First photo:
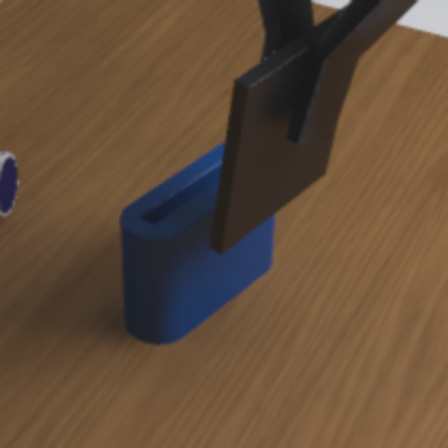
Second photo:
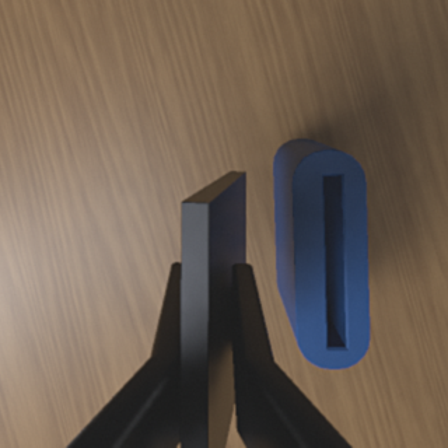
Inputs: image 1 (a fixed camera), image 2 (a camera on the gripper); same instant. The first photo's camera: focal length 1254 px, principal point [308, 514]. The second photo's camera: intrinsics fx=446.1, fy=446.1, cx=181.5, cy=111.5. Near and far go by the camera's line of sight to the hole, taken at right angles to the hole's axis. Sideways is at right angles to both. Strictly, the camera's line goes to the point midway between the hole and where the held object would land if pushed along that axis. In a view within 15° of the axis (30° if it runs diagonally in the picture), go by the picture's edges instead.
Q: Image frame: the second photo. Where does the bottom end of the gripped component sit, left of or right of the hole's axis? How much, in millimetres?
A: Left, 30.0 mm

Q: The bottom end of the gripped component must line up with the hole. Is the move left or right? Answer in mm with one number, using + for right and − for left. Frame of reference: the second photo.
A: 30.0

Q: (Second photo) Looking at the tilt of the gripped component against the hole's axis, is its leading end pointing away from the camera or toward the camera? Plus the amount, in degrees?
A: Away, 8°

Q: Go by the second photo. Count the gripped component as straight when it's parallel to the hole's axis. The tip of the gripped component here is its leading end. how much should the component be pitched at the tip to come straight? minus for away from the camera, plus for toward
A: +8°

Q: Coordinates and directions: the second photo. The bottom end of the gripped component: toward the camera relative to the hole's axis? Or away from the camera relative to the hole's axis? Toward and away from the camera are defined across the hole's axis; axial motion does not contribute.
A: Toward

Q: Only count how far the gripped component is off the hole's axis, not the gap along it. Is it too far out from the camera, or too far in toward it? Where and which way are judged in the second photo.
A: Too far in toward the camera, 17.0 mm.

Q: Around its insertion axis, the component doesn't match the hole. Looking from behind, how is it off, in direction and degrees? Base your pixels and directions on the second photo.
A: Clockwise by 2°
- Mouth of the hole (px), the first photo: [200, 183]
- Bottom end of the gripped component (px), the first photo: [269, 209]
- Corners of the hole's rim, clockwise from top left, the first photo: [140, 216], [243, 147], [256, 153], [154, 223]
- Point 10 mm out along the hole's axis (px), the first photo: [200, 160]
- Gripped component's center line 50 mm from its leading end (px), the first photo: [291, 97]
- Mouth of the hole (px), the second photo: [335, 262]
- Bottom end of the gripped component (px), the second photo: [238, 259]
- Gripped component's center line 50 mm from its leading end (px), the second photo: [213, 317]
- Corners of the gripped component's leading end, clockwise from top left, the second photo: [230, 170], [246, 171], [246, 350], [230, 348]
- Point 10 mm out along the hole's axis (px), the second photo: [343, 273]
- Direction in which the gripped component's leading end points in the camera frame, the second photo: [0.24, 0.04, 0.97]
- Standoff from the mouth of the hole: 5.8 mm
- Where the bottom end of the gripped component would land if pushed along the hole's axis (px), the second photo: [237, 253]
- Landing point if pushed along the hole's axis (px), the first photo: [268, 223]
